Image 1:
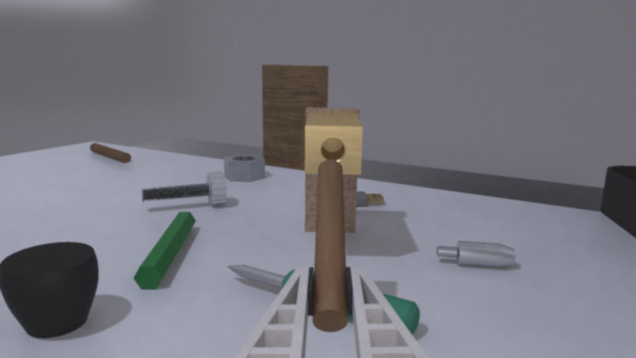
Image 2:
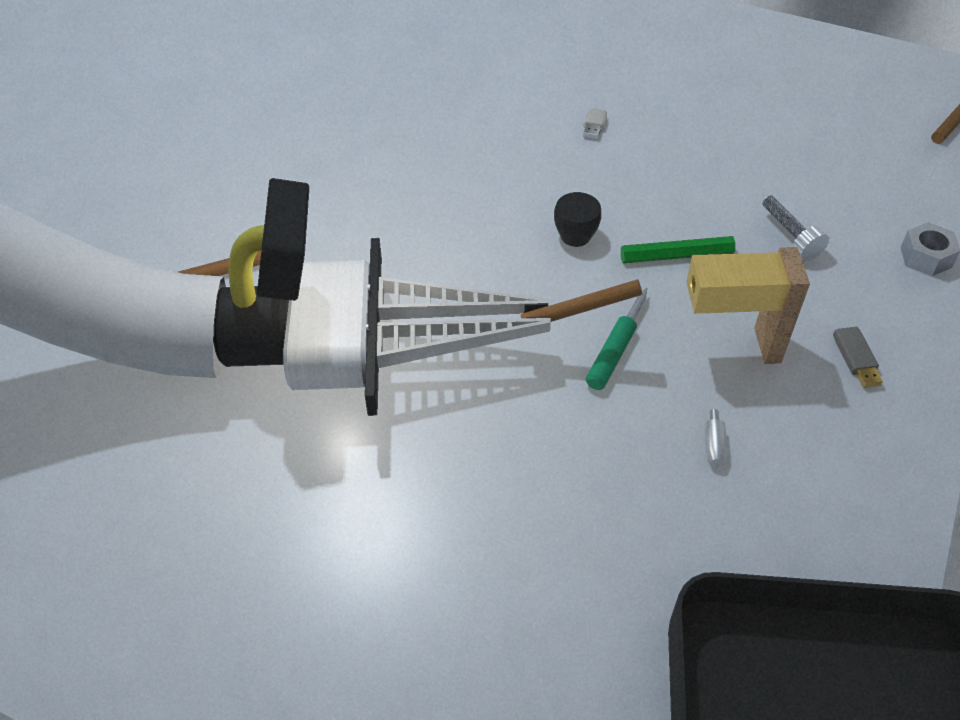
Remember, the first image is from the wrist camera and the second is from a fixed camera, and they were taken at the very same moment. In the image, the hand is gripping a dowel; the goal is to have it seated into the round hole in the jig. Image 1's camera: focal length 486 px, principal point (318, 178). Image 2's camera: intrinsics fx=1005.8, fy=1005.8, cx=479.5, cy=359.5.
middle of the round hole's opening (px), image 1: (333, 150)
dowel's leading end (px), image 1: (330, 169)
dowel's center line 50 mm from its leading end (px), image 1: (330, 256)
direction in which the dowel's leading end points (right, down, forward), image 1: [0.02, -0.58, 0.81]
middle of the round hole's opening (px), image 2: (693, 284)
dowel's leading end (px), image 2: (640, 287)
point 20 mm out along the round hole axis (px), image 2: (660, 285)
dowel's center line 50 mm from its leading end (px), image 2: (562, 310)
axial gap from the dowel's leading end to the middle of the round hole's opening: 31.7 mm
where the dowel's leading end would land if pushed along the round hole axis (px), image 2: (692, 285)
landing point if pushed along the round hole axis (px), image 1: (329, 154)
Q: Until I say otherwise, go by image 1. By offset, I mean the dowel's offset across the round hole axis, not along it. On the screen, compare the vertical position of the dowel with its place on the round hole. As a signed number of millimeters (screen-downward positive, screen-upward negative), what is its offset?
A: +2.1 mm
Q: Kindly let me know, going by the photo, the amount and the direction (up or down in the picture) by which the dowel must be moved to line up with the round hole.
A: Up, 2.1 mm
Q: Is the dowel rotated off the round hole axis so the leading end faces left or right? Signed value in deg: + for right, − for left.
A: 0
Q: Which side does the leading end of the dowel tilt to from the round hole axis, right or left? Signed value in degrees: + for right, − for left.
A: 0
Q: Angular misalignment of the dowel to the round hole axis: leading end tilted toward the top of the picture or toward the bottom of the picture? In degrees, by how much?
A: up, 22°
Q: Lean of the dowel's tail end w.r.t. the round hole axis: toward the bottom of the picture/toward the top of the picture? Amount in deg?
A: down, 22°
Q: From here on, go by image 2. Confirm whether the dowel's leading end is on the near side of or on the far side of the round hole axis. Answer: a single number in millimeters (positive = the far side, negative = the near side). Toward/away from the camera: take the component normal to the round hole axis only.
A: 2.5
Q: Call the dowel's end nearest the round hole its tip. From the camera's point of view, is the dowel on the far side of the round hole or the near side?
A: The far side
